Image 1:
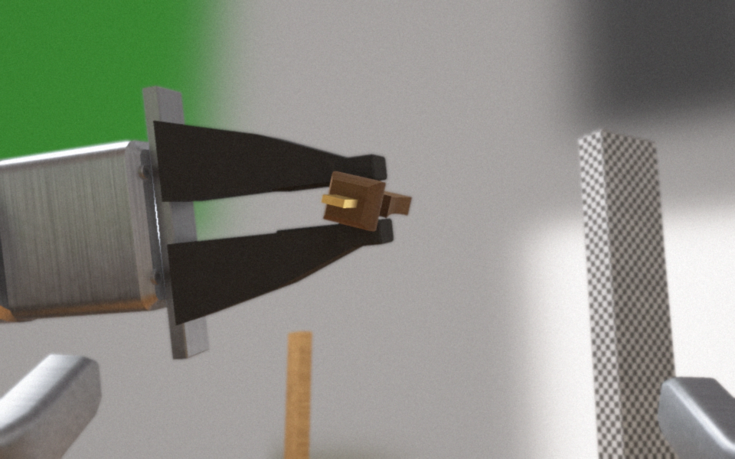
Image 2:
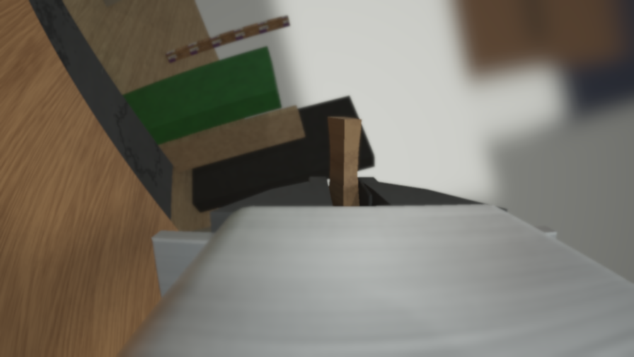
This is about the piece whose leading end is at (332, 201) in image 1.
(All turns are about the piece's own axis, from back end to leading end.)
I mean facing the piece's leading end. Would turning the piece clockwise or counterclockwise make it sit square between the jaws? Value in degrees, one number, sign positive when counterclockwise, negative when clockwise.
19

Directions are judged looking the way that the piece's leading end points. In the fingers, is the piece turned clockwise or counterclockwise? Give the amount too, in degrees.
counterclockwise, 19 degrees

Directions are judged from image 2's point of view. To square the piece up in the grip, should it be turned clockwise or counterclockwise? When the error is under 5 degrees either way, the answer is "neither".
clockwise

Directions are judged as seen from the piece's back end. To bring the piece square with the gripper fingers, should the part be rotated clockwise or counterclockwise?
clockwise
